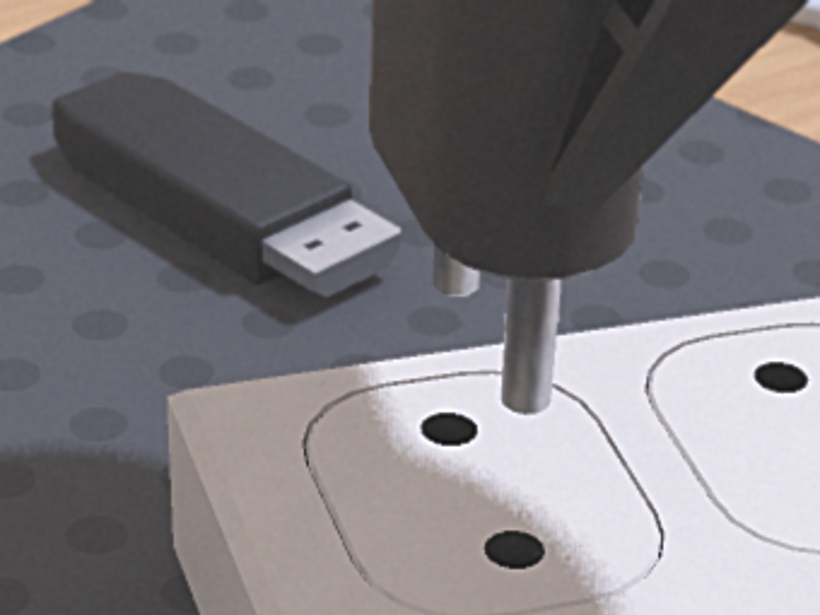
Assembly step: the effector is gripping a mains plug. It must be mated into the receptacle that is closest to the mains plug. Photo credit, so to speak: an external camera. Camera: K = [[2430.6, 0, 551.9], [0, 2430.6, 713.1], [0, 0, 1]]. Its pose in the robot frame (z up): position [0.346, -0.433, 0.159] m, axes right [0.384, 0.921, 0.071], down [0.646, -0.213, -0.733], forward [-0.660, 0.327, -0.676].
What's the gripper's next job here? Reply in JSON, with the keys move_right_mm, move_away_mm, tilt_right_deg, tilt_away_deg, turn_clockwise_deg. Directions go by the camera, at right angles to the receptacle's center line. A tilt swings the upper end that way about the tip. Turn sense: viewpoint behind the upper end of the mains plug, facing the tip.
{"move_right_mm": 0.0, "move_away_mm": -0.4, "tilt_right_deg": 0, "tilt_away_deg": 0, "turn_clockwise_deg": 0}
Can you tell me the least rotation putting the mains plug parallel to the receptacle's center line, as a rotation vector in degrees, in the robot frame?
[0, 0, 0]
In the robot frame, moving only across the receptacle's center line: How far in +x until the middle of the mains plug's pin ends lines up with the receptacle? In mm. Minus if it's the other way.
0
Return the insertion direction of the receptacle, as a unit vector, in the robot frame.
[0.00, 0.00, -1.00]
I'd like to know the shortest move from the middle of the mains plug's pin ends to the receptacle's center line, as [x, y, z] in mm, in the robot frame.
[0.4, -0.1, 0.0]
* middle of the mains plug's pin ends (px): [489, 343]
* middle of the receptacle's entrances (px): [480, 487]
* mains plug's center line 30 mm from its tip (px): [509, 32]
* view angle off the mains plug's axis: 56 degrees
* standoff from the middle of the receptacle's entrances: 16 mm
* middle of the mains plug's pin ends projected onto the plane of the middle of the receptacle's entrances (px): [480, 484]
